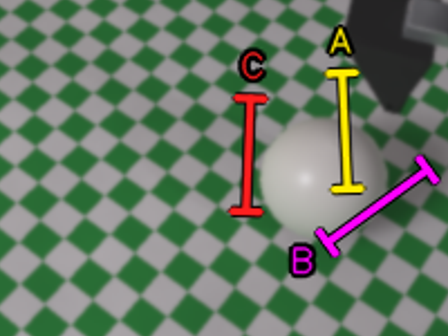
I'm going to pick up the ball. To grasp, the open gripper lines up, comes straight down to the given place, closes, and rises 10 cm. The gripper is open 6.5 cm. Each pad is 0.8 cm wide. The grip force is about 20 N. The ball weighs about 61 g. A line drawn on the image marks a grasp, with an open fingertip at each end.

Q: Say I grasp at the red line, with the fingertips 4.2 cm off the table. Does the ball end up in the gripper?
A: No.
